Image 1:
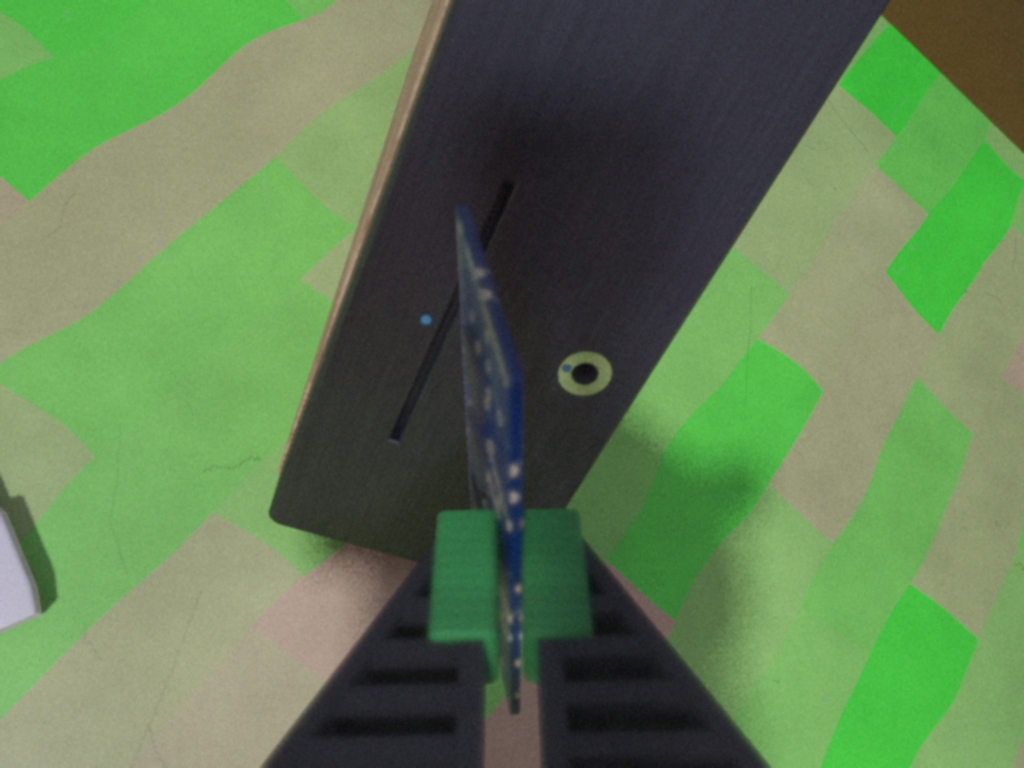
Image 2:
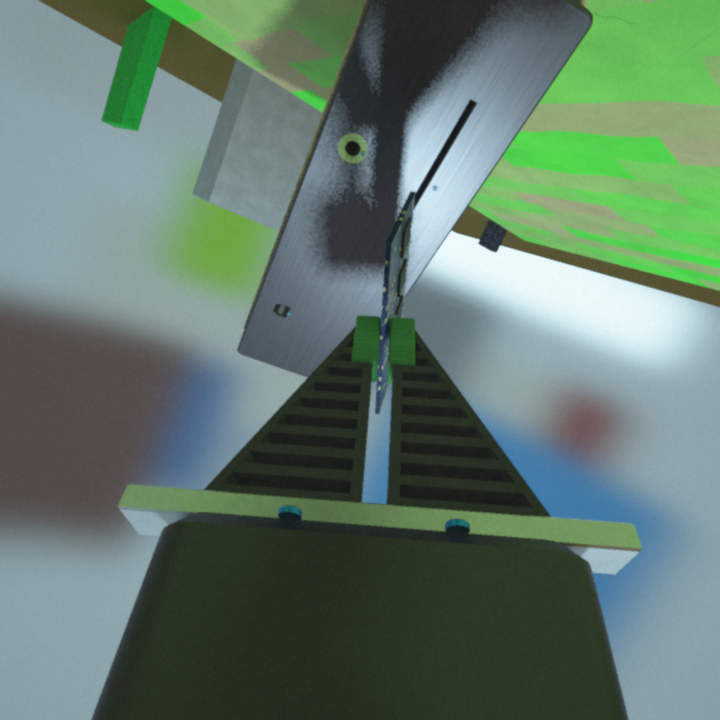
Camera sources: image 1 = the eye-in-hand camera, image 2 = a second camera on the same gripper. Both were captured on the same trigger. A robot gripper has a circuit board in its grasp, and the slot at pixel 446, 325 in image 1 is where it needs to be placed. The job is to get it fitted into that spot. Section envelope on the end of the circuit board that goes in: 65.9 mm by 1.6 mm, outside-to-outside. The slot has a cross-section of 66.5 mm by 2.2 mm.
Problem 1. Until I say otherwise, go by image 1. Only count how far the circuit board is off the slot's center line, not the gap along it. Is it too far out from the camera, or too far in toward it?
Too far in toward the camera, 15.7 mm.

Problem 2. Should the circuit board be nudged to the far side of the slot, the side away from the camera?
Yes

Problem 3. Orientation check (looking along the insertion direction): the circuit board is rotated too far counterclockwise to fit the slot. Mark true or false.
True

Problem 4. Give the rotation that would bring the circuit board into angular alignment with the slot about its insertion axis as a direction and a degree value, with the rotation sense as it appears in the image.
clockwise 24 deg

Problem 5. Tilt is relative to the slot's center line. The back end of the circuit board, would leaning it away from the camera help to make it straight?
No

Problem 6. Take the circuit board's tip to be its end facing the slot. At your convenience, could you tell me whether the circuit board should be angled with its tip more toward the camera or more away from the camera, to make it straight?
Away

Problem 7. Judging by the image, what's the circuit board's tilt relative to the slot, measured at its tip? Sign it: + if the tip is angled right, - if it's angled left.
-11°
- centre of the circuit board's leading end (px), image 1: (470, 396)
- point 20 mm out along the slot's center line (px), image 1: (441, 384)
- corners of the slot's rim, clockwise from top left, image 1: (503, 185), (514, 189), (399, 440), (390, 437)
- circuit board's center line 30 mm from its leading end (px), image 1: (508, 551)
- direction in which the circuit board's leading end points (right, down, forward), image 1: [-0.20, -0.65, 0.74]
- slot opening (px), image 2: (425, 183)
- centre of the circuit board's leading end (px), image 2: (404, 281)
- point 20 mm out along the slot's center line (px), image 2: (426, 209)
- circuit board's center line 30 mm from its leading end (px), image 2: (385, 332)
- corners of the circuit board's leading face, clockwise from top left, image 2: (410, 194), (415, 195), (399, 349), (395, 348)
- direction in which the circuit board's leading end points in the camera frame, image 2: [0.26, -0.64, 0.73]
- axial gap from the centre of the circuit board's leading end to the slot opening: 43.8 mm
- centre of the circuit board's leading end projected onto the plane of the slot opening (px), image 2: (405, 217)
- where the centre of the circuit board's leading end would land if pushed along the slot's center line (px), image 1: (475, 259)

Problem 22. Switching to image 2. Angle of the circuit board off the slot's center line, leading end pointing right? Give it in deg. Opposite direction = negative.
+10

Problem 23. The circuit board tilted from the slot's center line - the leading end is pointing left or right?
right

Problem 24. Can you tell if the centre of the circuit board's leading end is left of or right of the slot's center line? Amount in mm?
left, 7.9 mm

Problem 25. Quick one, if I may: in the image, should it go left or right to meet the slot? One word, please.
right
